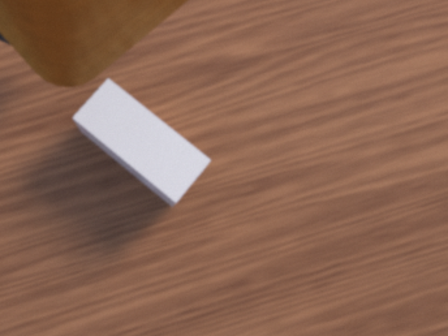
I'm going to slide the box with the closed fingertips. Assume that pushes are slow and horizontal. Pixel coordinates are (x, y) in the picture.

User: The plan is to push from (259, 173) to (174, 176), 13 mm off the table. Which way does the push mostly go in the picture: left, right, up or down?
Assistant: left

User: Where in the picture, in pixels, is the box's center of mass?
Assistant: (141, 144)

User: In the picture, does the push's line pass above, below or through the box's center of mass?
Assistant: Below it

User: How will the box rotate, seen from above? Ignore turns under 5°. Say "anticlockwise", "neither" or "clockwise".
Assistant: clockwise
